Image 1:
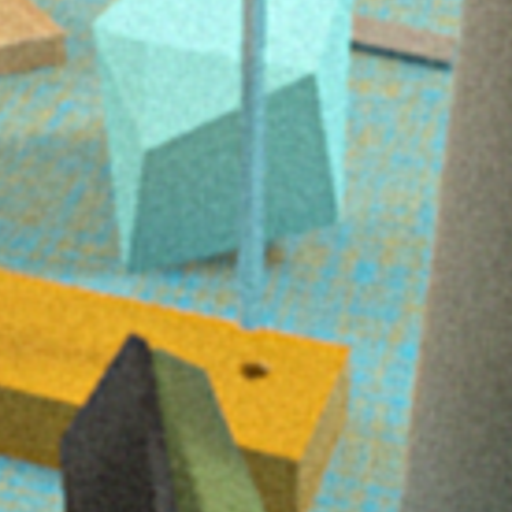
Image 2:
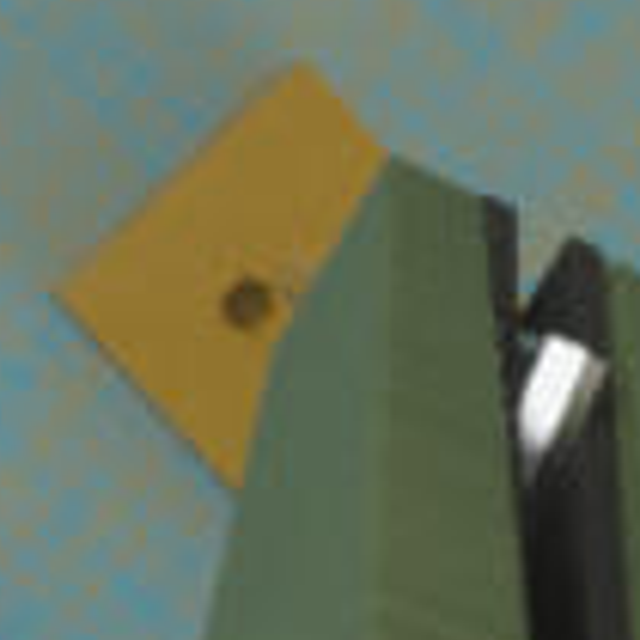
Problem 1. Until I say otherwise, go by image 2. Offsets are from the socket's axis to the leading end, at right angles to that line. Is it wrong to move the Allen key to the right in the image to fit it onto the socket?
Yes
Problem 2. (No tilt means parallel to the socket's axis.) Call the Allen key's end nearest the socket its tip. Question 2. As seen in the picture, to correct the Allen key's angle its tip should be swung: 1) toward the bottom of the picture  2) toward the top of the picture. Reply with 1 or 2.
1
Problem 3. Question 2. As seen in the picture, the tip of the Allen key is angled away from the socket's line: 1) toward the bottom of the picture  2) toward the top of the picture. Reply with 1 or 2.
2
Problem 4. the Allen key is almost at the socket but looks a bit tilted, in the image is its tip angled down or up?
its tip is angled up.
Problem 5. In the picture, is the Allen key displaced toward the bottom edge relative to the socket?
No
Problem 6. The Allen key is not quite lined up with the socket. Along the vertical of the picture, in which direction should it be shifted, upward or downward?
Downward
